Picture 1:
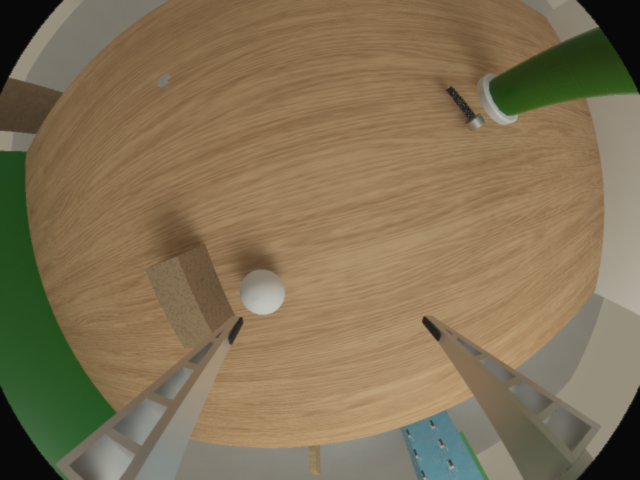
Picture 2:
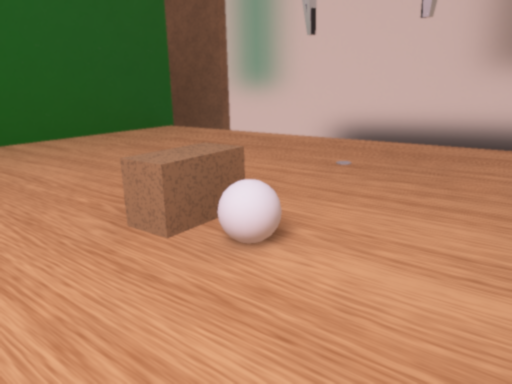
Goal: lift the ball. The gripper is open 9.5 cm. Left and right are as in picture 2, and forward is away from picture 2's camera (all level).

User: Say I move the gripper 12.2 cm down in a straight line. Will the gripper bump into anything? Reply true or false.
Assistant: false
